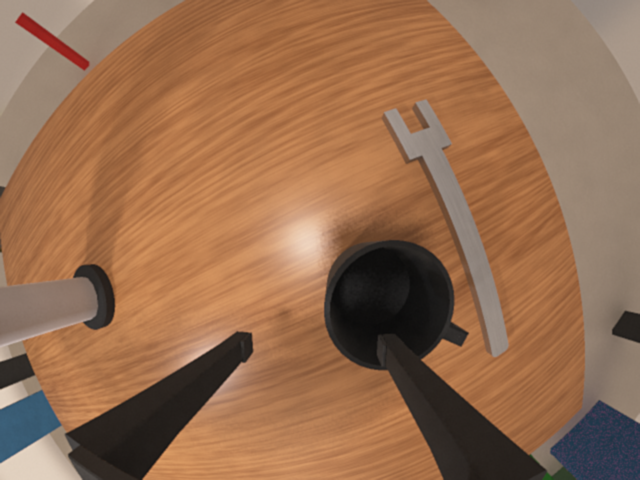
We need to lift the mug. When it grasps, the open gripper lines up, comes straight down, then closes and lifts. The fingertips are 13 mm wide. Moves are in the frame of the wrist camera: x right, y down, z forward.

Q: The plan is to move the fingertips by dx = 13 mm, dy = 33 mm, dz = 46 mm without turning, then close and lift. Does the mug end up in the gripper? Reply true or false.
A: false

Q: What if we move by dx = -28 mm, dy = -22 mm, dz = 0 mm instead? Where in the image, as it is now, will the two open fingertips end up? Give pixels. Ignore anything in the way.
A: (208, 305) and (330, 311)
